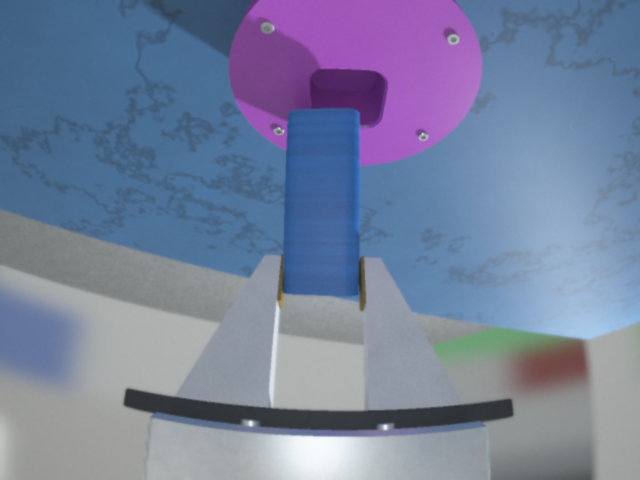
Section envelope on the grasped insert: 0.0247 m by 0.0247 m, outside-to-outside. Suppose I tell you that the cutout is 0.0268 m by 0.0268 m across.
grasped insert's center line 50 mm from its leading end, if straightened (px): x=322, y=245
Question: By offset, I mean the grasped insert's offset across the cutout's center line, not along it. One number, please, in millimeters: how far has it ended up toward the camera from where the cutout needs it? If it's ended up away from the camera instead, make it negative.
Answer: -4.5 mm
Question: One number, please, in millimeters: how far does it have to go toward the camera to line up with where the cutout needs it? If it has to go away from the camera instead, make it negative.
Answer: +4.5 mm
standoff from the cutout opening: 7.1 mm
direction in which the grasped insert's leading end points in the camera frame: [0.02, -1.00, 0.02]
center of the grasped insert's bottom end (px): x=325, y=121
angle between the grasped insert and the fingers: 32°
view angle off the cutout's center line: 39°
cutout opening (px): x=346, y=100
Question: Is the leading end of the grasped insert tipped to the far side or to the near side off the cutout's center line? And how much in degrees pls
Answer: near side, 27°
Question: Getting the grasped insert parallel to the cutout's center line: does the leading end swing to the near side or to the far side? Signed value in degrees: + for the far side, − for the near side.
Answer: 27
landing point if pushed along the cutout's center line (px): x=325, y=109
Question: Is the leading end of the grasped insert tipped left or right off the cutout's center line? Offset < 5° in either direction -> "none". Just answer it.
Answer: none
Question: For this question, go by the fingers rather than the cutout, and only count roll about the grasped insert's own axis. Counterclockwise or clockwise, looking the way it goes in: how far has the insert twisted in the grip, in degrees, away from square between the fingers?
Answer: counterclockwise, 6 degrees
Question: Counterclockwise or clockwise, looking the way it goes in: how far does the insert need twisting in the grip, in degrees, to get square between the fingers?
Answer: clockwise, 6 degrees
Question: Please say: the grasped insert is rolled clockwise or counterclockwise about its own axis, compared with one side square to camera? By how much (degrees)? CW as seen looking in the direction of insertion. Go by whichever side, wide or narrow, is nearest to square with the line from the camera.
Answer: counterclockwise, 6°
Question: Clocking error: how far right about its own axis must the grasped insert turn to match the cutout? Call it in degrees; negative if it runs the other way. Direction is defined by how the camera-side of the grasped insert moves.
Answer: 6
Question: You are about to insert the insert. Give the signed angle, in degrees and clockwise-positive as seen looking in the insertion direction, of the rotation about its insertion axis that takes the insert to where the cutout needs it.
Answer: +6°
